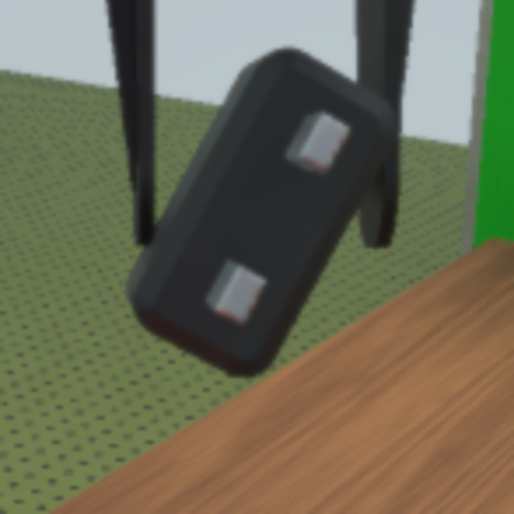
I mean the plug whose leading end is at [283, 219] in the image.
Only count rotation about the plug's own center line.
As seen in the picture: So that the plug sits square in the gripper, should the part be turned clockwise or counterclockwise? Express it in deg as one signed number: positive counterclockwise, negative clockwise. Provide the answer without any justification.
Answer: 29
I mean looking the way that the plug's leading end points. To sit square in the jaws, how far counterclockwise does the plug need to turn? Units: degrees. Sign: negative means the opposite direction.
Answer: -29
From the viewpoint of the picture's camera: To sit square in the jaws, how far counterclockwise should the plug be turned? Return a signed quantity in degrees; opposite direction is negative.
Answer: 29
